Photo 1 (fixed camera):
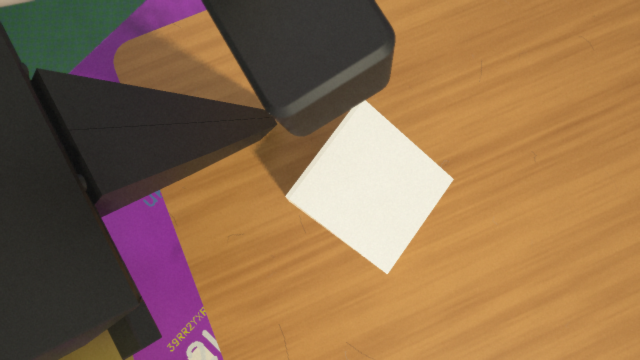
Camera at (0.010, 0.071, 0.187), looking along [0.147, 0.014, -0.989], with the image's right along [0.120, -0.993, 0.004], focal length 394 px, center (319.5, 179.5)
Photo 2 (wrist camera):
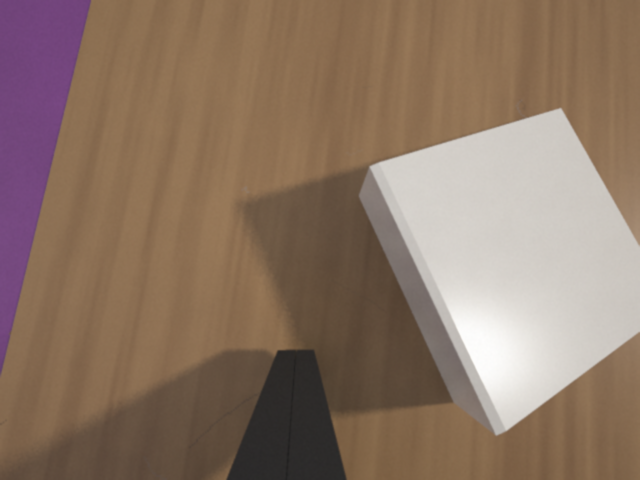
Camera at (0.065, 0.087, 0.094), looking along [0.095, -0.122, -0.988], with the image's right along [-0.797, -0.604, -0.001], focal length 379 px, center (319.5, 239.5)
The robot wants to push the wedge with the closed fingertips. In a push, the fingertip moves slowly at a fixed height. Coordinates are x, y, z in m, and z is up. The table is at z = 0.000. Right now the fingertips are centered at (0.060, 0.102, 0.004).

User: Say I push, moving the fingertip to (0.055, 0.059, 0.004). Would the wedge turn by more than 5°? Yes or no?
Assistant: Yes
